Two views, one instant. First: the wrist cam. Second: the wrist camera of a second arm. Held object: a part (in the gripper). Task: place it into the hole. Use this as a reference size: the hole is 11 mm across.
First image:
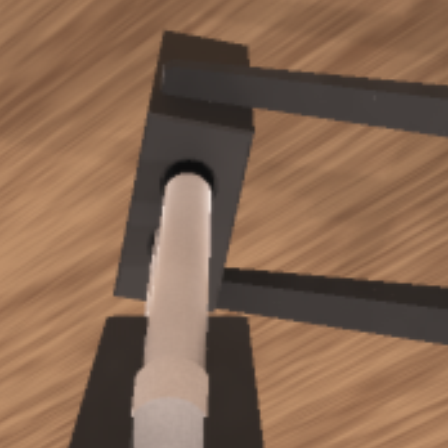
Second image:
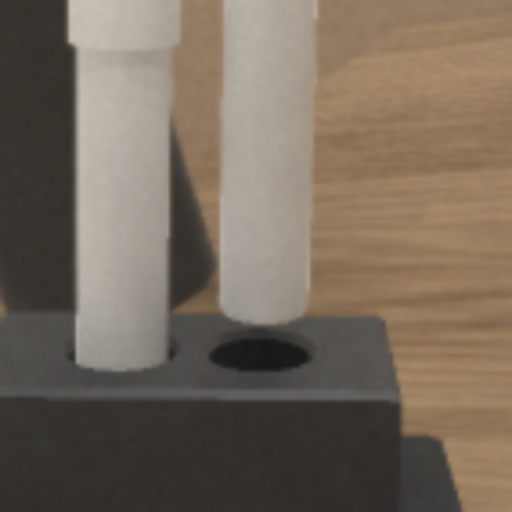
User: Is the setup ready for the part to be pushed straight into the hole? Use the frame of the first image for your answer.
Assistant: Yes. It's lined up and straight, so slide it straight in.
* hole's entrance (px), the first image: (188, 185)
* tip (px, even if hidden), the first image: (187, 192)
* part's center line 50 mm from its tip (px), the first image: (177, 323)
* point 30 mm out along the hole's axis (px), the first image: (183, 253)
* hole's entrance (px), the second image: (259, 349)
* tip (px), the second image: (263, 309)
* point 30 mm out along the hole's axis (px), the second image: (265, 77)
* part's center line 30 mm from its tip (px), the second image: (269, 36)
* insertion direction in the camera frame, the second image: [-0.03, 0.99, 0.13]
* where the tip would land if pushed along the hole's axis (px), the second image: (262, 349)
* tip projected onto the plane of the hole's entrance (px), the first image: (188, 183)
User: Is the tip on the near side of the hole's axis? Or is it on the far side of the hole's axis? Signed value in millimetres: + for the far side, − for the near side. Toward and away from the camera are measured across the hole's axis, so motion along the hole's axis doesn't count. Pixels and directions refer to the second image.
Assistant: 0.1
